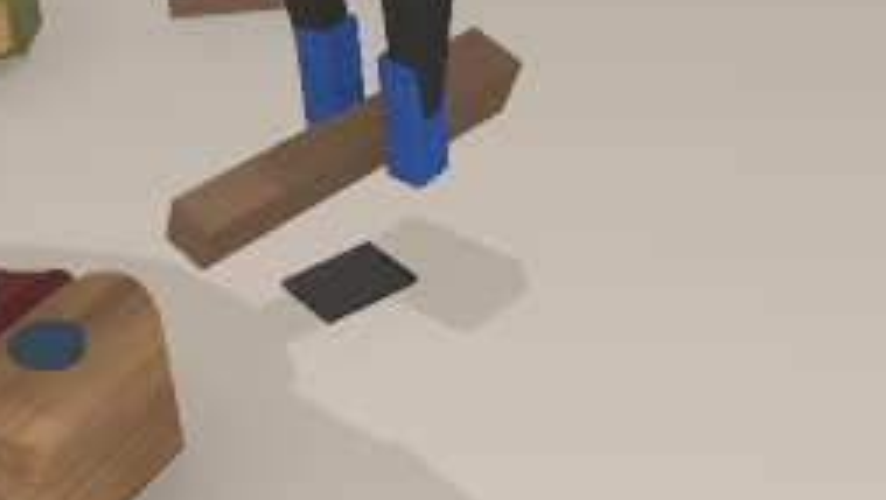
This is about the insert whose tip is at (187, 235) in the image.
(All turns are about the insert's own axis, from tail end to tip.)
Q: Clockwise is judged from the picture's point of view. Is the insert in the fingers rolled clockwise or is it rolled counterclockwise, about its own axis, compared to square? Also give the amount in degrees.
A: 18° clockwise

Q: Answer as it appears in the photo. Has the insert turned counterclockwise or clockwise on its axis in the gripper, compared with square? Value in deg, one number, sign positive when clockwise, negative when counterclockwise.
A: 18
